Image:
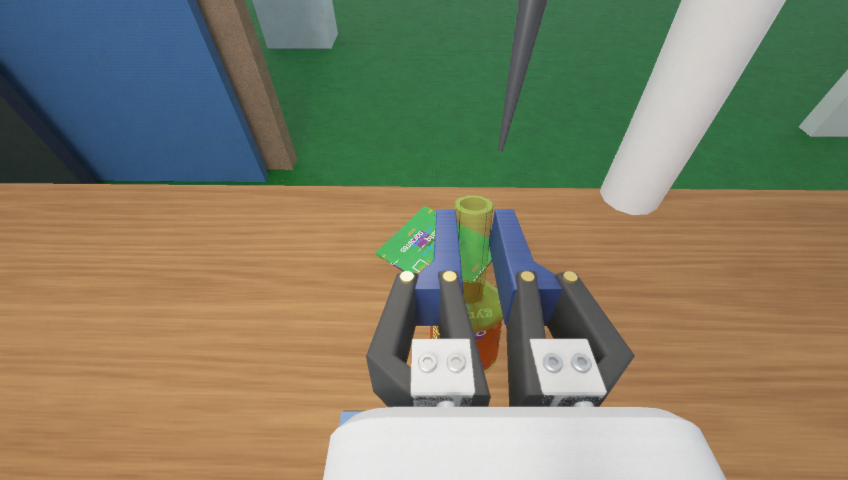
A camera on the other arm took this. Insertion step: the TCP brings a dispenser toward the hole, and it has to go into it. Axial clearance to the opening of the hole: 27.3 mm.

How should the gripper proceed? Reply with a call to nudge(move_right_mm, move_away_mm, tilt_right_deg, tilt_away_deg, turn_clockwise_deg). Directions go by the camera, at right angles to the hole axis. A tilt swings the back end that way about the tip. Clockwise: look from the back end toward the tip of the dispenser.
nudge(-9.0, 6.2, -7, -9, 0)

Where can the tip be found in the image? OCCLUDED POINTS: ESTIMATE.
(500, 150)

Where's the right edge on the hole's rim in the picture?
(487, 204)

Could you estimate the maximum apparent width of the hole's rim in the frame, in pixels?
28

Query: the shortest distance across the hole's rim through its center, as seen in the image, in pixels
13

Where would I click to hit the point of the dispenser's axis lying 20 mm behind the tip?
(512, 96)

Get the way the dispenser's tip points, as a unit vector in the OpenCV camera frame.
[-0.13, 0.89, 0.43]

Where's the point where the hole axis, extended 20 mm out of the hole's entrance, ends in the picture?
(476, 161)

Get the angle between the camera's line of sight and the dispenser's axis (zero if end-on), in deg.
80

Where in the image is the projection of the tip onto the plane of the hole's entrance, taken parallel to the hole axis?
(493, 212)

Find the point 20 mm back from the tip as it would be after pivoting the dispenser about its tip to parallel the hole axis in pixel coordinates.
(506, 97)
